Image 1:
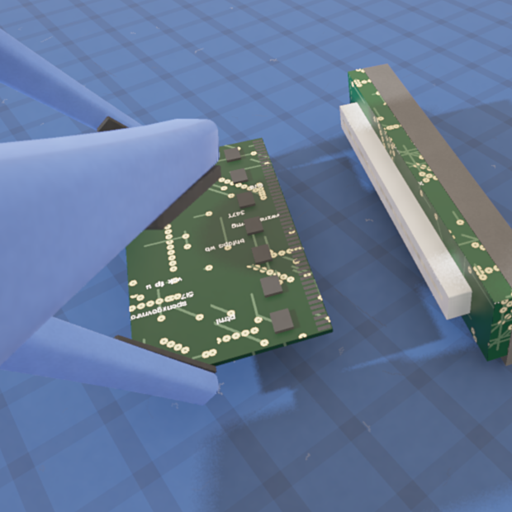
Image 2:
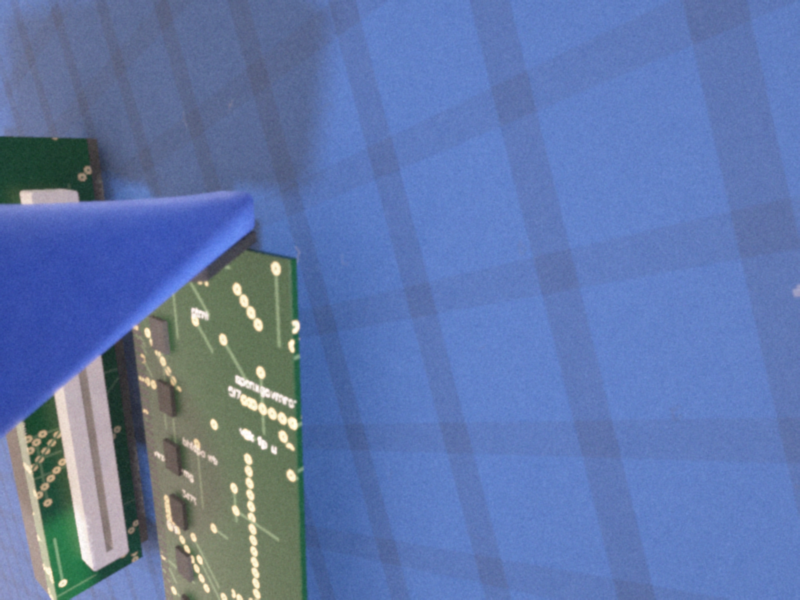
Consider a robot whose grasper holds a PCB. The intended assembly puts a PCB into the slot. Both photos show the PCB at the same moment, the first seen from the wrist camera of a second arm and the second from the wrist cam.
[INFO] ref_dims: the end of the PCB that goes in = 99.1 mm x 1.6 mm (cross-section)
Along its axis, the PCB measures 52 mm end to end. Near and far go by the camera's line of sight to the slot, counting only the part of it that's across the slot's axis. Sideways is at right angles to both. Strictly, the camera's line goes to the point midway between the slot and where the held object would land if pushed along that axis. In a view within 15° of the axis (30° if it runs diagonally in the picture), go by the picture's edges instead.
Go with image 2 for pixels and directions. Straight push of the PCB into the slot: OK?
Yes. It's lined up and straight, so slide it straight in.
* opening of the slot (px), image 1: [384, 195]
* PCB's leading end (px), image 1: [292, 218]
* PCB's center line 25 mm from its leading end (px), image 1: [215, 237]
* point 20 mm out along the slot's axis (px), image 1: [328, 209]
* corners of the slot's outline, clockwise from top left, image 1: [344, 122], [439, 291], [439, 296], [345, 126]
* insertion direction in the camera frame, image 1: [0.94, -0.25, 0.23]
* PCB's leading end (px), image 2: [148, 436]
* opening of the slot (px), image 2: [86, 396]
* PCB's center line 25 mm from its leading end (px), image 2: [211, 477]
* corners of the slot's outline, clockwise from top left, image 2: [54, 218], [63, 217], [112, 542], [105, 546]
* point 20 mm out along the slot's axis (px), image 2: [122, 420]
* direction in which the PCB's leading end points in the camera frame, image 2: [-0.79, -0.19, 0.58]
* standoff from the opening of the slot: 32 mm
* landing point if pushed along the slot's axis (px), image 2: [86, 396]
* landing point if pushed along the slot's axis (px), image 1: [384, 195]

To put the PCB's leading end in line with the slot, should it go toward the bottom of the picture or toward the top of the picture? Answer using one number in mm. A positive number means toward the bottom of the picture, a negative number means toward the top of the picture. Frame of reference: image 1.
0
